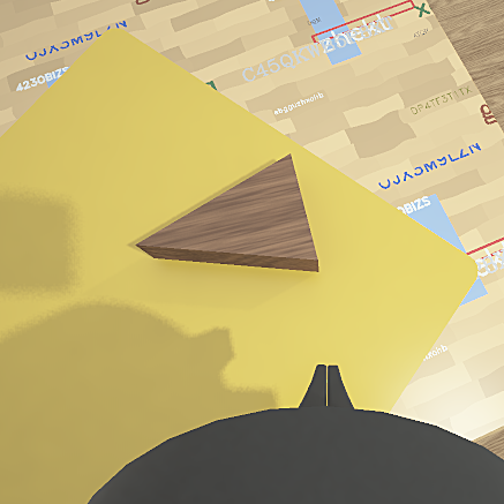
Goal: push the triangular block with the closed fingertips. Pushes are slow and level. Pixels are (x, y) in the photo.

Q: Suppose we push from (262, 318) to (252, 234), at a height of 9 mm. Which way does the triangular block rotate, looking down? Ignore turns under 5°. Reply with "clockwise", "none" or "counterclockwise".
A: none
